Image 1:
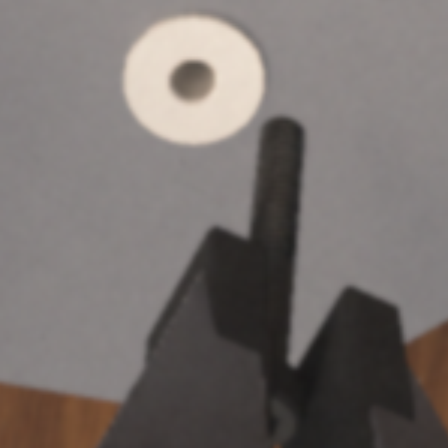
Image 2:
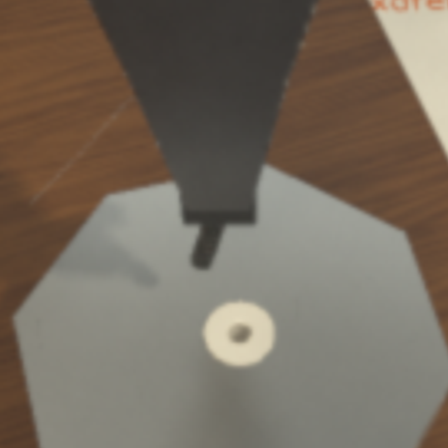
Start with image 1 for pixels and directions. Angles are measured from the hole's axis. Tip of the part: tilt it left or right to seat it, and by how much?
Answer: Left by 7°

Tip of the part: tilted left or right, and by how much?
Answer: Right by 7°

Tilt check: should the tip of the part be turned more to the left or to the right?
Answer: left

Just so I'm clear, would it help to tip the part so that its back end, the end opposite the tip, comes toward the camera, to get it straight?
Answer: Yes

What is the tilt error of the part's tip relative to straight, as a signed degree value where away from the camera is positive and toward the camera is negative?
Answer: -11°

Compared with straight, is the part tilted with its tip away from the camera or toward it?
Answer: It's tilted with its tip toward the camera.

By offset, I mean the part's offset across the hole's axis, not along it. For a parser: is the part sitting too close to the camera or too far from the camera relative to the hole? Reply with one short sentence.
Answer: It is too close to the camera.

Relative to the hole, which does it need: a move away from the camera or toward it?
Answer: away

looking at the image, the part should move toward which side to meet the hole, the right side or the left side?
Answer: the left side

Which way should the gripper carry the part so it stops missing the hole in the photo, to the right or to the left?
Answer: It should carry it to the left.
